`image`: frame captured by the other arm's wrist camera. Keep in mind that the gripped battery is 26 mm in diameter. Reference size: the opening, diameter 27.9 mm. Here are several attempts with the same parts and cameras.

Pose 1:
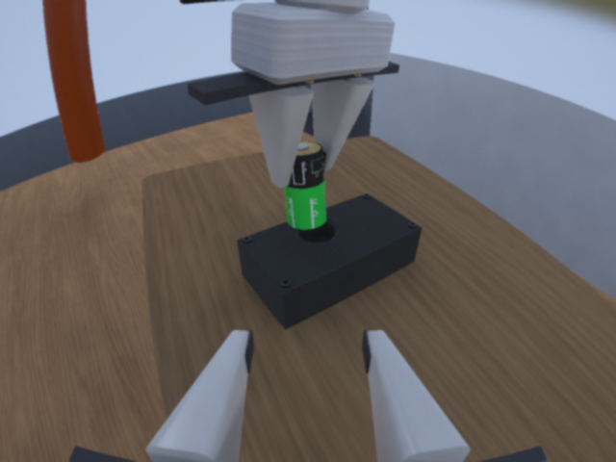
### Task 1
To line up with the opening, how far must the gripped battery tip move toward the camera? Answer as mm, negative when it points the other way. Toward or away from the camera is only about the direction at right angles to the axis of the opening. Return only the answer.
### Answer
-12.0
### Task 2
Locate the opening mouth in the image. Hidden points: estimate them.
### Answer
(316, 229)
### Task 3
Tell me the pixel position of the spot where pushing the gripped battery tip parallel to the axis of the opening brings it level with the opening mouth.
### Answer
(307, 239)

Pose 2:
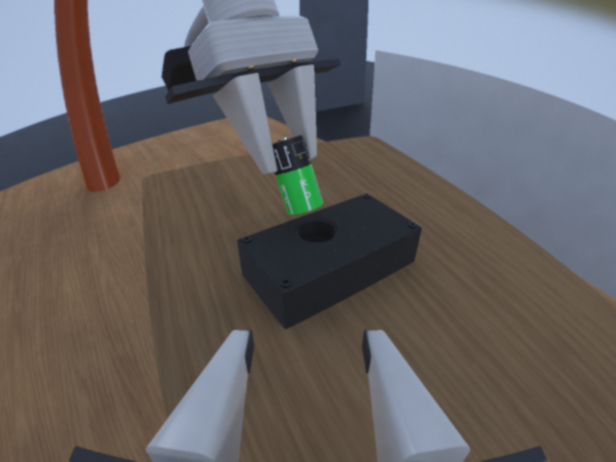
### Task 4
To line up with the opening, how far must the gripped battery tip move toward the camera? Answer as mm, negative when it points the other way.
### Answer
+1.5
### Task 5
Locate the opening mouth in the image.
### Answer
(316, 229)
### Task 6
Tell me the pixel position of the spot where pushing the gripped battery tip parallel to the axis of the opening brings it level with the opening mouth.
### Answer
(305, 228)

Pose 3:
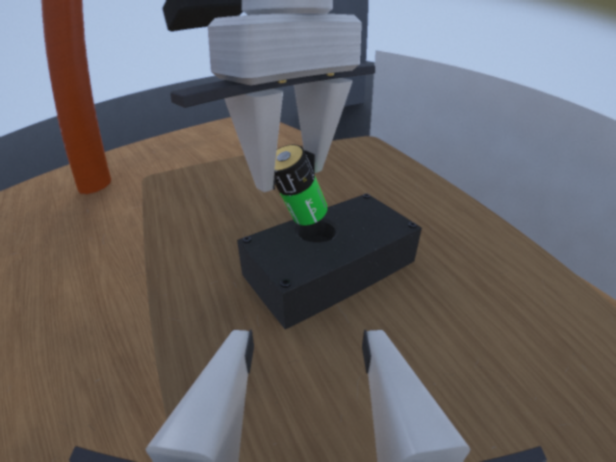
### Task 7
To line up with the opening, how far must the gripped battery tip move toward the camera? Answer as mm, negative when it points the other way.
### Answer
+2.4
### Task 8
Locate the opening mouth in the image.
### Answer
(316, 229)
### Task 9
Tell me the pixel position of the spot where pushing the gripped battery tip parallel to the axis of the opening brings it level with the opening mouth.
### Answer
(309, 227)

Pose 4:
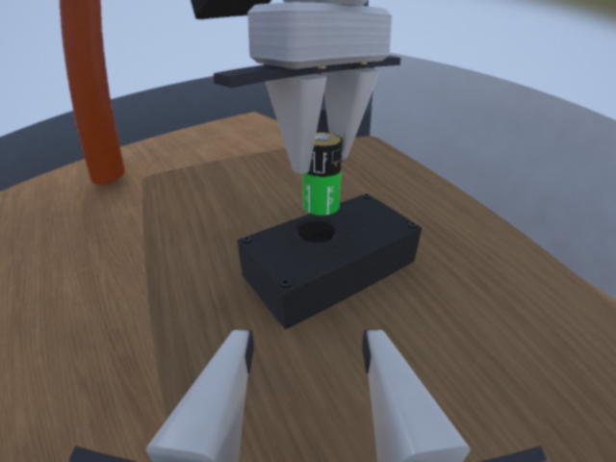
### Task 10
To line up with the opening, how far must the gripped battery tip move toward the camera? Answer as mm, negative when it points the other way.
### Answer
+4.8
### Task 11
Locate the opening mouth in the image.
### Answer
(316, 229)
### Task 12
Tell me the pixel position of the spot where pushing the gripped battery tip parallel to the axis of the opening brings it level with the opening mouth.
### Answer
(320, 225)

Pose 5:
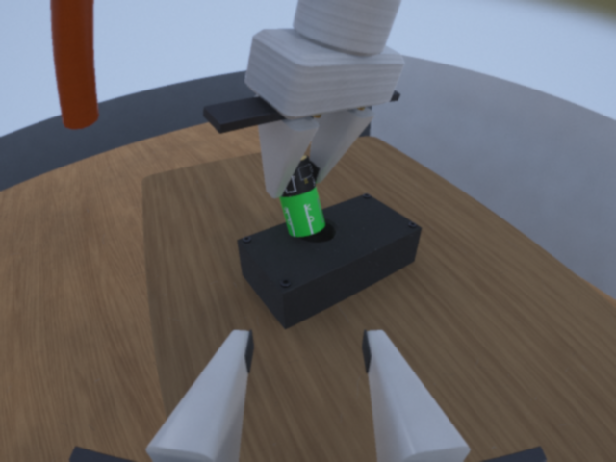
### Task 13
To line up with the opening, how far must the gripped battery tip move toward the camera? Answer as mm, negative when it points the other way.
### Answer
-5.0
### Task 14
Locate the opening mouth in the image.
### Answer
(316, 229)
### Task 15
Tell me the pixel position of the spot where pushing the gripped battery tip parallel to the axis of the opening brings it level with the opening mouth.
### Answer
(307, 233)

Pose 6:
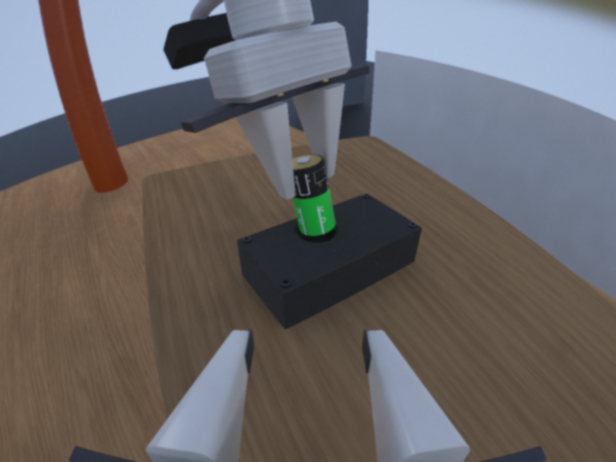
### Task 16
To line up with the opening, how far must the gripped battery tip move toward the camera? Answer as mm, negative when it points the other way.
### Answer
+0.6
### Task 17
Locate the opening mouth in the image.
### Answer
(316, 229)
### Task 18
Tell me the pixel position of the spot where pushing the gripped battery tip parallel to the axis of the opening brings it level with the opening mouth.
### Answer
(317, 228)

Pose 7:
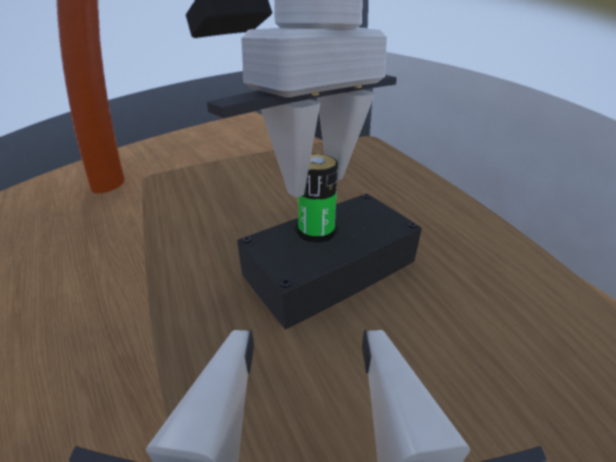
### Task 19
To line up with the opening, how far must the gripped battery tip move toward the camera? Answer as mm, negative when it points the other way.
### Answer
0.0
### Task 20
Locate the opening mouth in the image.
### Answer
(316, 229)
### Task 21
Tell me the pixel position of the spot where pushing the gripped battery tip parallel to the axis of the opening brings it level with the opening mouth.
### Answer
(316, 229)

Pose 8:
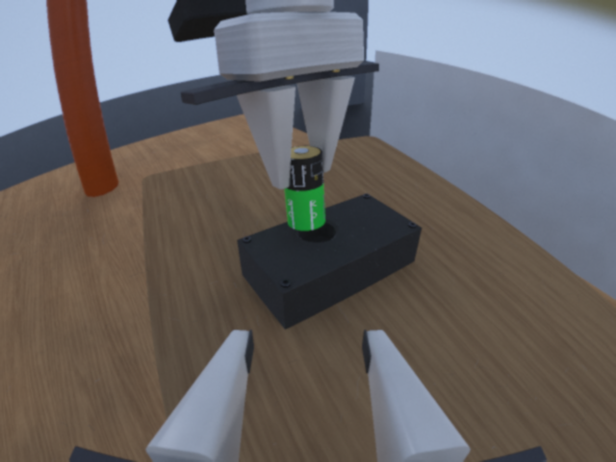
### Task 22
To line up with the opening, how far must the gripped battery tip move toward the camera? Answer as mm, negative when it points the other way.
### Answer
-6.4
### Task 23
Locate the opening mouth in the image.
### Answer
(316, 229)
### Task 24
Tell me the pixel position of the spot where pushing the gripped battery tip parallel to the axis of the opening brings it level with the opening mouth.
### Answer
(306, 234)
